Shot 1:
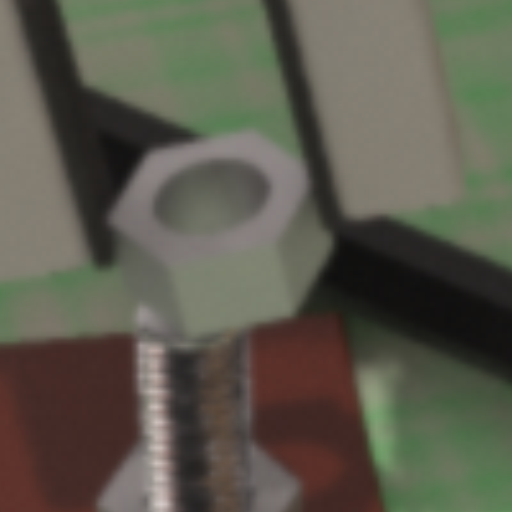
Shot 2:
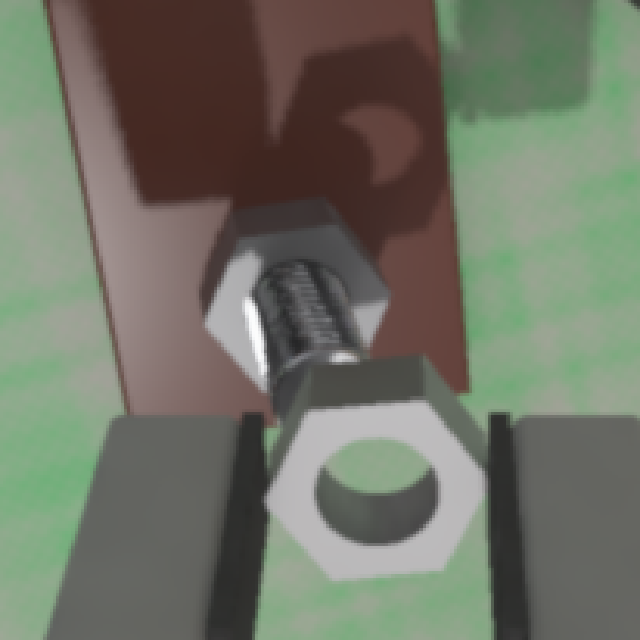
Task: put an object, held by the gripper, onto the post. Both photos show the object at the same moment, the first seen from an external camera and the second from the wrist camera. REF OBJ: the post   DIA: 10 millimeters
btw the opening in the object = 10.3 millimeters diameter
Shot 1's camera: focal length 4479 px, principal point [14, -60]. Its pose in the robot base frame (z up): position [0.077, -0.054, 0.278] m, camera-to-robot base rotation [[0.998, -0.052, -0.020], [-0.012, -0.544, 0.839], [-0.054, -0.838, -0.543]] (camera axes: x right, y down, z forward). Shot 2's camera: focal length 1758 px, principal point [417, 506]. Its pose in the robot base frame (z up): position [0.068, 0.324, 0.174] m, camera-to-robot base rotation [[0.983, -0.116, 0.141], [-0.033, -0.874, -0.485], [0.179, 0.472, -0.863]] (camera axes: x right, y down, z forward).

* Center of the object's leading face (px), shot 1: [230, 271]
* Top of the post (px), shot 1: [191, 310]
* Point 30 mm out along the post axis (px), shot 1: [180, 27]
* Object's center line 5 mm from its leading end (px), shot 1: [219, 227]
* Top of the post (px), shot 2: [327, 399]
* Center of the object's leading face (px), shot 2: [377, 441]
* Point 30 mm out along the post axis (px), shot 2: [383, 575]
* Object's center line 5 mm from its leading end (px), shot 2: [377, 471]
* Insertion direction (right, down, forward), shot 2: [-0.18, -0.47, 0.86]
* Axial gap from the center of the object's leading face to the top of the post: 5.4 mm
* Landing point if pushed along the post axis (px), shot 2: [367, 414]
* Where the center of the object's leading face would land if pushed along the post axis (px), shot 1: [231, 321]
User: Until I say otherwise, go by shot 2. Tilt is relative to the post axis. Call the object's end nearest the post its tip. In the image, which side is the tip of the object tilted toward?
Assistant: Right
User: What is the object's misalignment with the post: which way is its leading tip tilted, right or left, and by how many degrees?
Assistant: Right, 10 degrees
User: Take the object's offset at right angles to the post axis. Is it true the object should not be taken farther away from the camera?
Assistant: Yes
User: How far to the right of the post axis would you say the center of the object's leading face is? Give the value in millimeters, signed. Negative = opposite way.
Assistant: 2.9
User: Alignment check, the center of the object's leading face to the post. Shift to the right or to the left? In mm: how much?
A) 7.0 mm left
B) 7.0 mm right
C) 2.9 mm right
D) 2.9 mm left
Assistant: D
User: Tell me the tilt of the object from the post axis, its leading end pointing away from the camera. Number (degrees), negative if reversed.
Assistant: 0
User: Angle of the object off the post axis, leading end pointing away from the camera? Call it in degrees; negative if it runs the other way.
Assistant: 0
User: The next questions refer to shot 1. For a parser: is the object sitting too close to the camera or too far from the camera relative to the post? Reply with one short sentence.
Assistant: It is too close to the camera.
